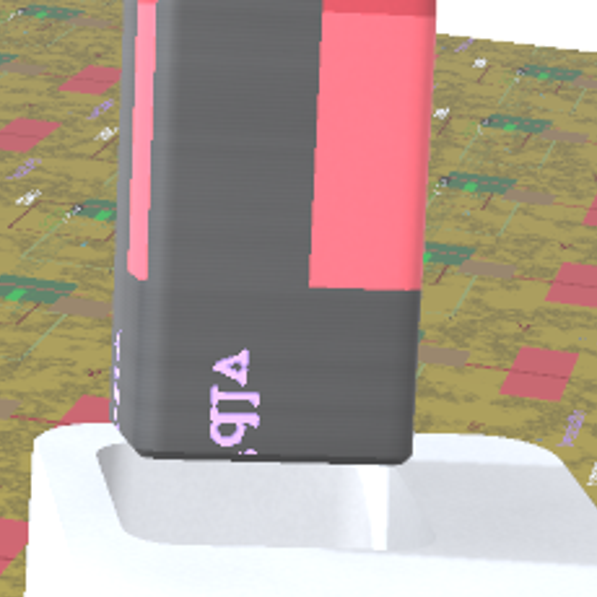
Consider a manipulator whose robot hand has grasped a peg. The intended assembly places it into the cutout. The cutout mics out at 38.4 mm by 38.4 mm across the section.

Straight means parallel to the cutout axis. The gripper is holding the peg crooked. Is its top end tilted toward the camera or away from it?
away
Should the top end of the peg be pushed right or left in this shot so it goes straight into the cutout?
Right.
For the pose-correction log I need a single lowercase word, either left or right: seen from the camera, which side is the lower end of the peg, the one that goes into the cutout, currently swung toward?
right
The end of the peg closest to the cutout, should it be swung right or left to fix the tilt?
It should be swung left.
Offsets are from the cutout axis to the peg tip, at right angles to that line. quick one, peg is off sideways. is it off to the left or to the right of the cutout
to the left
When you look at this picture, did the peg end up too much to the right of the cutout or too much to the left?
left
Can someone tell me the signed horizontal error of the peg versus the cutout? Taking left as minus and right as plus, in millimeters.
-1.2 mm
